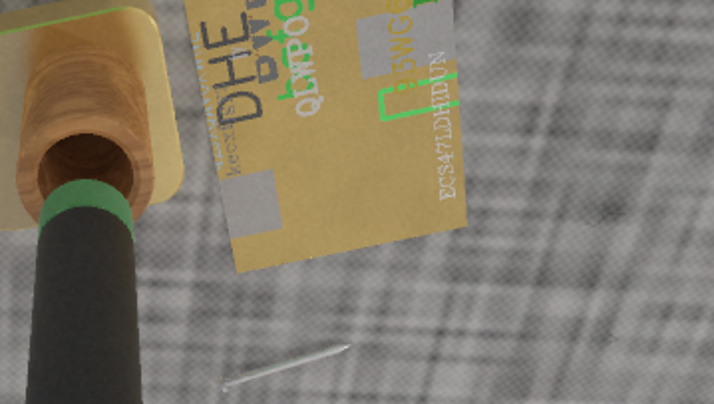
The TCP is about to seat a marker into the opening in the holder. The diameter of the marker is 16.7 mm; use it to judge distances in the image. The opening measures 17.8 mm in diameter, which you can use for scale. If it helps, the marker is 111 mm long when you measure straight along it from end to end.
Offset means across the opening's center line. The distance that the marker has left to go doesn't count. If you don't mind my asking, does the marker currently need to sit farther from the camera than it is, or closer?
closer

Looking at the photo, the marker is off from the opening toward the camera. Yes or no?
No

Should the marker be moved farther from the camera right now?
No
